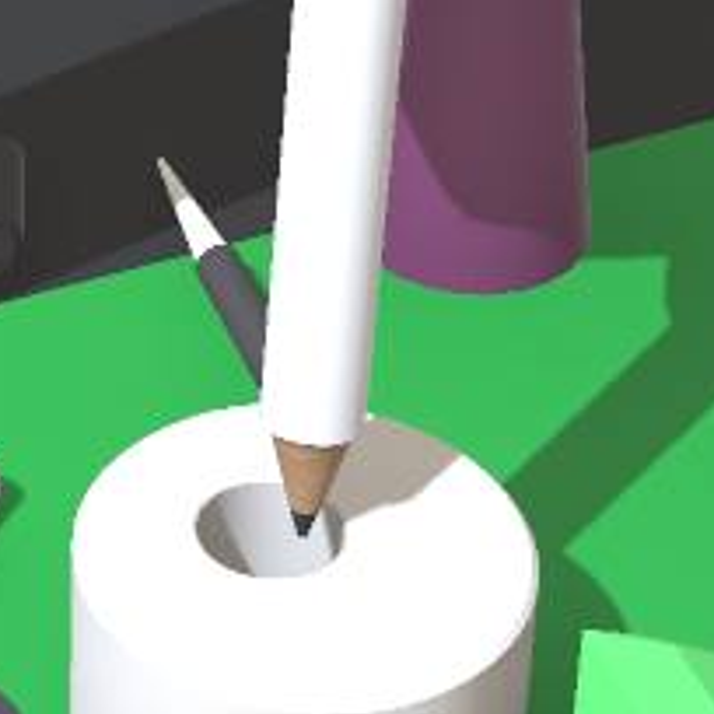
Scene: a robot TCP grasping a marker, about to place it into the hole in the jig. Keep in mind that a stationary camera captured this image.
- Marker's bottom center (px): (302, 535)
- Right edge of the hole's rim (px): (345, 532)

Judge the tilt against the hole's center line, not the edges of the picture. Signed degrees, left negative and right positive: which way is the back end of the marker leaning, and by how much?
+2°

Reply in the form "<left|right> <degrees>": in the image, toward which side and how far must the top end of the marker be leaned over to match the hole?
left 2
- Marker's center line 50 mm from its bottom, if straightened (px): (315, 284)
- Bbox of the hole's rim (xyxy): [196, 479, 345, 577]

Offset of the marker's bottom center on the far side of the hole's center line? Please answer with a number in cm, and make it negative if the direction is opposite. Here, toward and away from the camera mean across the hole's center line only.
-0.2

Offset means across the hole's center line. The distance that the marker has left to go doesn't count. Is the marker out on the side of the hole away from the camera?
No
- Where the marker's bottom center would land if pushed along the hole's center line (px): (302, 537)
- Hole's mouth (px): (270, 527)
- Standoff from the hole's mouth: 0.0 cm

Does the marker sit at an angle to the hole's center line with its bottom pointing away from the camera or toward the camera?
Toward

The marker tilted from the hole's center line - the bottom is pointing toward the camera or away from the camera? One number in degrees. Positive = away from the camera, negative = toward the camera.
-12
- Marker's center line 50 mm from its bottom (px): (327, 251)
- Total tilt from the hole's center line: 12°
